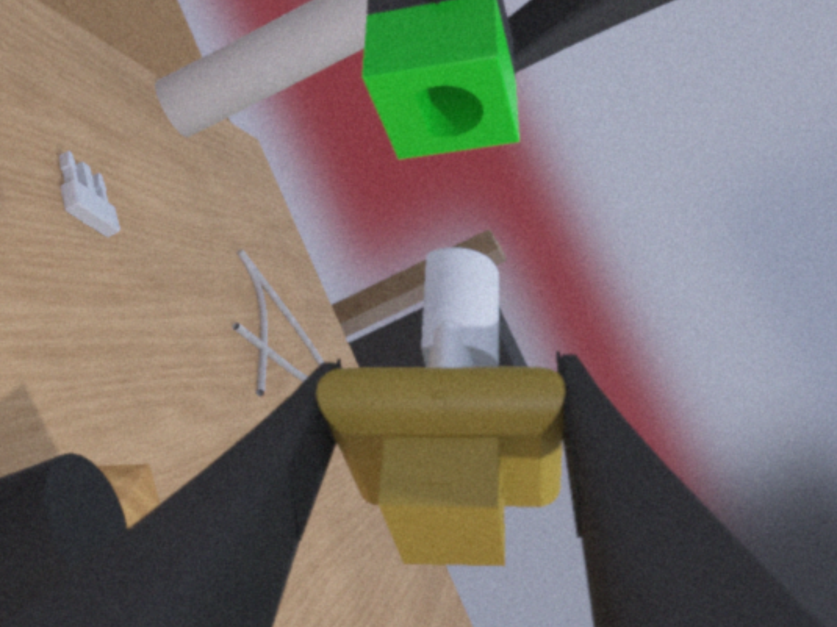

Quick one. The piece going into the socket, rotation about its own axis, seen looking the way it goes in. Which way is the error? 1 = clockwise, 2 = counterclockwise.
1
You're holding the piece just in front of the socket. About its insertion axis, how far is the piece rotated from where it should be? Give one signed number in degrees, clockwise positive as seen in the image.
+8°
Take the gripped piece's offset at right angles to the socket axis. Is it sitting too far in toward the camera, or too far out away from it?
Too far out away from it
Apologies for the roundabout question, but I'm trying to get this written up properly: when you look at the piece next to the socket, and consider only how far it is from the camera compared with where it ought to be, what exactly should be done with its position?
Move it closer to the camera
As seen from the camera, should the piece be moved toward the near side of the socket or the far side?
near
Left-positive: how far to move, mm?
2.1 mm
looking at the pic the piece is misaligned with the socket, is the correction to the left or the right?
to the left
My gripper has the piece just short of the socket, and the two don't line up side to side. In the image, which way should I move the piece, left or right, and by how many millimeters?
Left, 2.1 mm
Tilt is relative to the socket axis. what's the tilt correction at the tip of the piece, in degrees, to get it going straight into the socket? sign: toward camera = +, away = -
+2°
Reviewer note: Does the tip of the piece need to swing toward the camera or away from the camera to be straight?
The tip needs to swing 2° toward the camera.
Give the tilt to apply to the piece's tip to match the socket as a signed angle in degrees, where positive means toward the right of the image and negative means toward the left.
-2°
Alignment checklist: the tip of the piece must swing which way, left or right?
left
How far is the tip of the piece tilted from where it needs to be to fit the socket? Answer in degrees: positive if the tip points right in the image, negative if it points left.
+2°
